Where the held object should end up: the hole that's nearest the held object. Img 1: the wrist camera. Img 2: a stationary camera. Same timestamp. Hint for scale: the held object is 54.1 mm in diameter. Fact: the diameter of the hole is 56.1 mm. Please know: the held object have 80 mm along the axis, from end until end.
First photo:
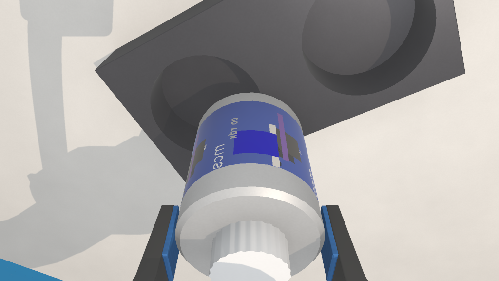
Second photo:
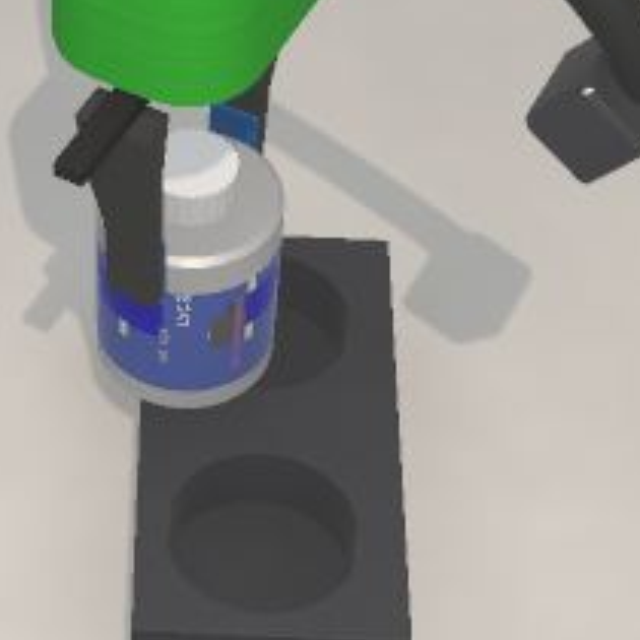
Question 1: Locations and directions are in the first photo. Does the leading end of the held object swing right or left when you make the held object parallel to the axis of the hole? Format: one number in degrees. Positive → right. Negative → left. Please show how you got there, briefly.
Leading end at (249, 137)
50 mm back along its center line: (249, 209)
If it were straight, that would be at (246, 207)
The difference has a component of 3.4 px right
At about 2.49 px/mm, that's 3.4 / 2.49 = 1.4 mm
Its rear end leans asin(1.4 / 50) = 2° that way, so its leading end points left
So: 2

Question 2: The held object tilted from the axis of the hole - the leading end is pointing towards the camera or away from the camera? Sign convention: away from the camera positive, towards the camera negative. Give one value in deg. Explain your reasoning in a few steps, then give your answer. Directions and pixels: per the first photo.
If it were straight, the held object would be seen about 34° from end-on
It's seen about 35° from end-on
Its rear end leans 35 - 34 = 1° away from the camera, so its leading end points towards the camera
So: -1

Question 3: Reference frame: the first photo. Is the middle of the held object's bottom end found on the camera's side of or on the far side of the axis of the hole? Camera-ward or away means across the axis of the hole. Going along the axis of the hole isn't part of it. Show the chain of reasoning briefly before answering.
The first photo: leading end at (249, 137), hole at (207, 109)
The second photo: leading end at (184, 342), hole at (261, 319)
Let g be the gap along the axis, d the offset away from the first photo's camera, and s the offset to the right in the first photo
s ≈ 23.4 mm
In the first photo it looks 8.1 mm out along the axis: 0.51 g + 0.85 d - 0.12 s = 8.1
In the second photo it looks -22.5 mm across the axis (right is positive): -0.86 d - 0.51 s = -22.5
Solving: g = 0.9 mm, d = 12.3 mm
So: Far side

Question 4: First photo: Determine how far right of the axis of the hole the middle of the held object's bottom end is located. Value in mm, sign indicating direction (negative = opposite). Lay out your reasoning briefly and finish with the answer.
Leading end at (249, 137), hole at (207, 109)
Gap along the axis ≈ 0.9 mm
Pushed straight in, it lands at (249, 136)
Its miss has a component of 46.1 px right
Scale that way ≈ 1.97 px/mm
Offset = 46.1 / 1.97 = 23.4 mm
So: 23.4
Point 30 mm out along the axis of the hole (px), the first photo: (198, 144)
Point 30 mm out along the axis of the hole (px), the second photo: (268, 254)
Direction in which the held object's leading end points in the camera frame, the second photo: [0.01, 0.66, 0.76]
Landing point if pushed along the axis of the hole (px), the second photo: (184, 344)

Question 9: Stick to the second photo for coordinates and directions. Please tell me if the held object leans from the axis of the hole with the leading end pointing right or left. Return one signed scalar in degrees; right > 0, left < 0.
1

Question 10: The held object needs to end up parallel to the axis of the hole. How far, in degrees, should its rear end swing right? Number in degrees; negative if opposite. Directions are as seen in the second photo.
1
